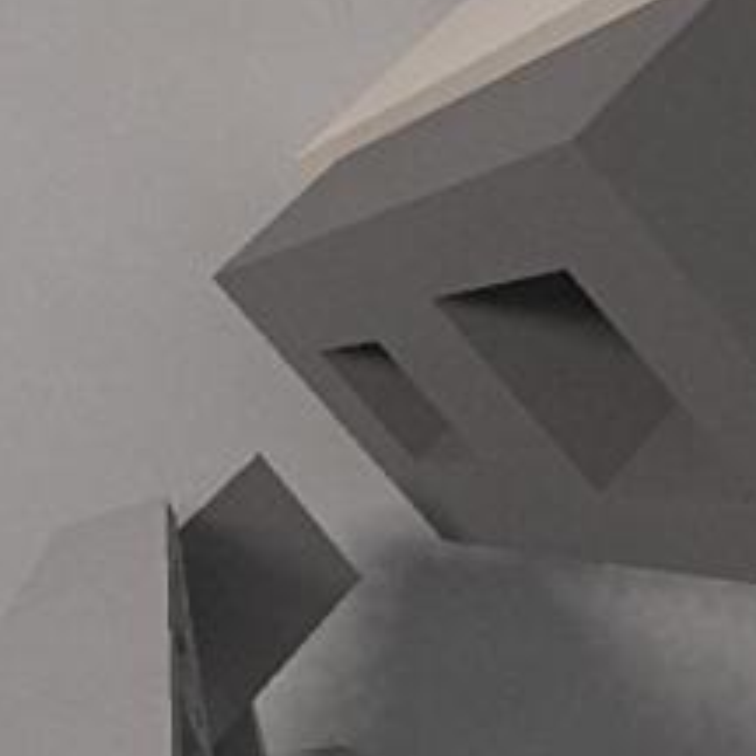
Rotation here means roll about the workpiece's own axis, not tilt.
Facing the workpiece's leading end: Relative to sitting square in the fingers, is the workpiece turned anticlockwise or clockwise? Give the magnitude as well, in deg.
28° clockwise

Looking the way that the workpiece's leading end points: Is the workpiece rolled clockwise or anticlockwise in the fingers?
Anticlockwise

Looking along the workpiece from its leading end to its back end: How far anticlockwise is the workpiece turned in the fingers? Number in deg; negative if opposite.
-28
